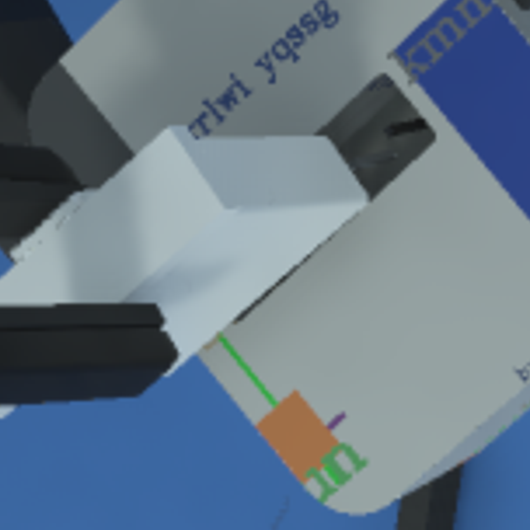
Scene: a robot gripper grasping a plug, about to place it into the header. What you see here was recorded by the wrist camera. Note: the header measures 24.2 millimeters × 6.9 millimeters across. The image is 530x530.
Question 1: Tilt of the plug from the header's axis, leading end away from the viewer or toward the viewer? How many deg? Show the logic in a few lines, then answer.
Leading end at (245, 256)
20 mm back along its center line: (79, 275)
If it were straight, that would be at (96, 301)
The difference has a component of 9.6 px away from the viewer
At about 12.35 px/mm, that's 9.6 / 12.35 = 0.8 mm
Its tail end leans asin(0.8 / 20) = 2° that way, so its leading end points toward the viewer
=> 2° toward

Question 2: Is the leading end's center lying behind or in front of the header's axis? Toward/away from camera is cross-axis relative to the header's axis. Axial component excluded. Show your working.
Leading end at (245, 256), header at (308, 200)
Gap along the axis ≈ 1.2 mm
Pushed straight in, it lands at (252, 254)
Its miss has a component of 68.9 px away from the viewer
Scale that way ≈ 11.28 px/mm
Offset = 68.9 / 11.28 = 6.1 mm
=> behind

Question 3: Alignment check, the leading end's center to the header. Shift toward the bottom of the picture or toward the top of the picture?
up

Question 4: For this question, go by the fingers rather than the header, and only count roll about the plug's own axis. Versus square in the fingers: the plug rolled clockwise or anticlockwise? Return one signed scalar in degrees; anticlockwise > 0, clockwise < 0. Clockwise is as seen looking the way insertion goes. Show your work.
Across its leading end, its midline runs from (222, 223) to (268, 290)
Square in the fingers, that would run from (222, 223) to (268, 290)
So it's rolled about 0°
=> 0

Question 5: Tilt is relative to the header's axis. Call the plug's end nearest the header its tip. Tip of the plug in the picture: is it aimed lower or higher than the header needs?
lower

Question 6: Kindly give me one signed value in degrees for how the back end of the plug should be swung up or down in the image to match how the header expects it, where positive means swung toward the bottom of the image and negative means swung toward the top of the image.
+6°
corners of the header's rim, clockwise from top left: (181, 260), (383, 69), (439, 137), (234, 326)
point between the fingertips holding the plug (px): (109, 270)
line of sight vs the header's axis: 30°
